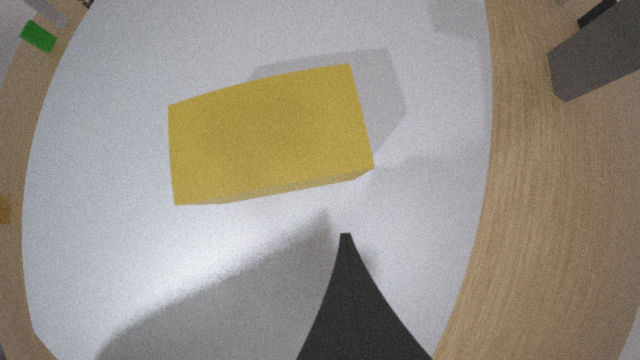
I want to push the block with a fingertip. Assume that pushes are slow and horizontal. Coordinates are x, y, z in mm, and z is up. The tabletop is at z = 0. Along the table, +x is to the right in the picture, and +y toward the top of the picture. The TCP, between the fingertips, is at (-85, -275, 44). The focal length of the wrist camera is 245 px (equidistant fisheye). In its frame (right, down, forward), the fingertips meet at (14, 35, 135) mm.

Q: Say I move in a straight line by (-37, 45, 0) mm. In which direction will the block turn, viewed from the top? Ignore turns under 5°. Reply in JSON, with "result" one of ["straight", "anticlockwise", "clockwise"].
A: {"result": "straight"}

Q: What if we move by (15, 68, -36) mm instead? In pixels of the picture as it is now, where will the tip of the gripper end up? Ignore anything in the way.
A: (358, 138)

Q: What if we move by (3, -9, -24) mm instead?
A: (344, 249)

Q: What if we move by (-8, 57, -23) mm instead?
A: (329, 149)
